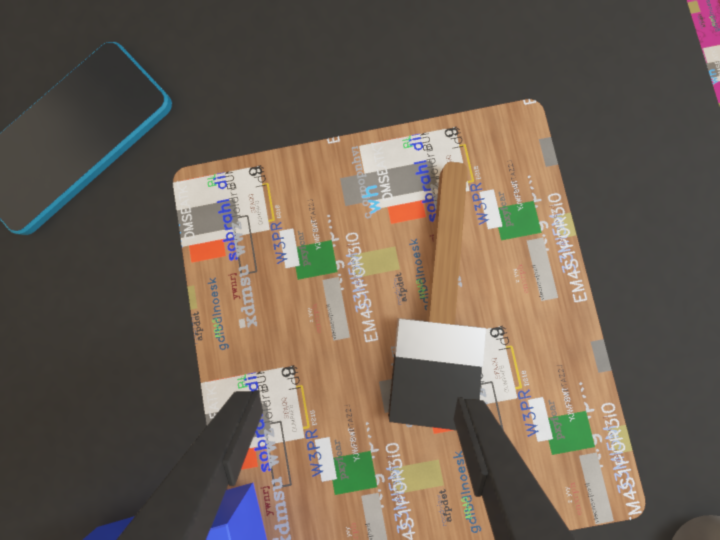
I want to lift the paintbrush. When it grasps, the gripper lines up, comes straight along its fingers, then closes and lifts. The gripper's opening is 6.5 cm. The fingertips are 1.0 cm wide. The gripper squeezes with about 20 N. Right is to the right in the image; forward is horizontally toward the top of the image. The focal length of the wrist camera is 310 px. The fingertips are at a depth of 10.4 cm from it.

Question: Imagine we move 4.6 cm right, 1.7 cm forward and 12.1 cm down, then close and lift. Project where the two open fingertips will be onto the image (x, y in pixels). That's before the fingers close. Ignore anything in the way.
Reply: (382, 321) and (472, 324)

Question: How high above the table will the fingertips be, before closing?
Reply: 0.6 cm

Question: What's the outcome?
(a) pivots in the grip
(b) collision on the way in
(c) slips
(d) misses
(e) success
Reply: b

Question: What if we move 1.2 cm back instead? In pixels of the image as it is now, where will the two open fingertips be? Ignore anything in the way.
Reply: (261, 436) and (456, 444)

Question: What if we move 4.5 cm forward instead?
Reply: (265, 268) and (451, 273)

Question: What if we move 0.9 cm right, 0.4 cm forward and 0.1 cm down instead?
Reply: (287, 388) and (480, 395)

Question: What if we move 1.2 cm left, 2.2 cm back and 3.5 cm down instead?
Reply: (260, 425) and (406, 431)

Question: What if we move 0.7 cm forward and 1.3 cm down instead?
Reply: (273, 371) and (445, 376)

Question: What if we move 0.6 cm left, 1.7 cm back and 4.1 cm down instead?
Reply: (279, 408) and (419, 413)

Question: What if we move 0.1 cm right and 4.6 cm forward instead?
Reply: (267, 265) and (453, 270)

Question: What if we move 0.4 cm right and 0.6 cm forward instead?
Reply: (274, 380) and (466, 387)
